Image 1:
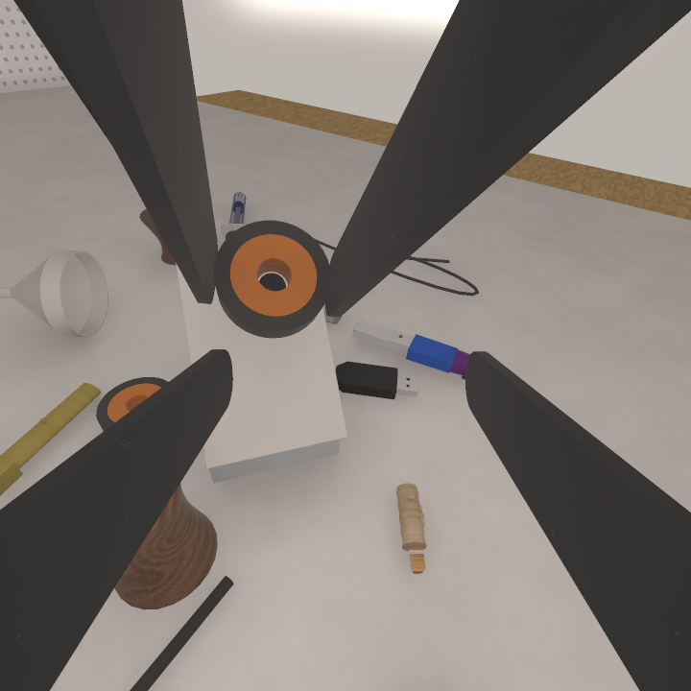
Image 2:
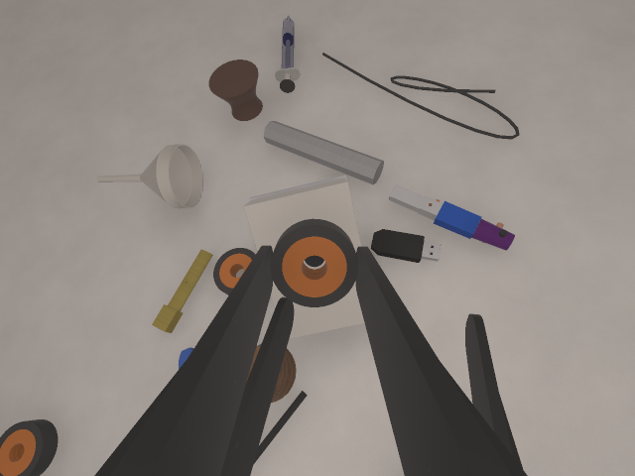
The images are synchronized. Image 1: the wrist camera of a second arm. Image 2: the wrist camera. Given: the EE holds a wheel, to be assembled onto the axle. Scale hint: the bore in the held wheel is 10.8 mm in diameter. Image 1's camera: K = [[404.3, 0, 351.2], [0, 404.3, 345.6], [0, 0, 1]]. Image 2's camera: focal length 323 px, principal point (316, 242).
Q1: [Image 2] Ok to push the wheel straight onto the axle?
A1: Yes. It's lined up and straight, so guide it straight on.
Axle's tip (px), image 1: (272, 286)
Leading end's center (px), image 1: (272, 286)
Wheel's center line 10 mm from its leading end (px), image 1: (274, 277)
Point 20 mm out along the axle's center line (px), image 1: (276, 265)
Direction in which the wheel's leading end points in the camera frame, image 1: [-0.25, 0.16, 0.95]
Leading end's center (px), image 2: (314, 258)
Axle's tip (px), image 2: (314, 257)
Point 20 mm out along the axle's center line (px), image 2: (314, 273)
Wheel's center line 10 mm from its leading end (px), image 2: (314, 265)
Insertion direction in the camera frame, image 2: [0.00, -0.28, 0.96]
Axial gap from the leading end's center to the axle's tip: 0.2 mm
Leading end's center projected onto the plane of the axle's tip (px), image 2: (314, 257)
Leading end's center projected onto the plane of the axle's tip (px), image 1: (272, 286)
